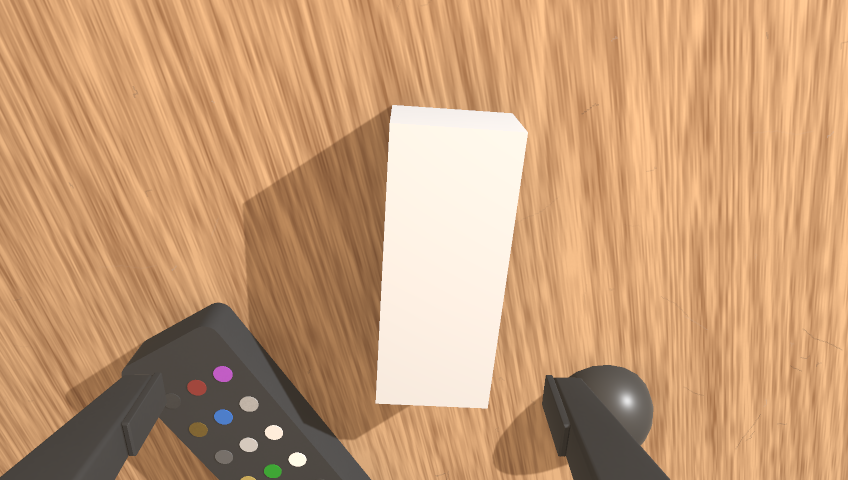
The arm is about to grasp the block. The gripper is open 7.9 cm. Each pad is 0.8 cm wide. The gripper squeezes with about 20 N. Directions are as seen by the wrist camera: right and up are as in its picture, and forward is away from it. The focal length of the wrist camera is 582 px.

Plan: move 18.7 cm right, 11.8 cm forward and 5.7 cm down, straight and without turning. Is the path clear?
Yes
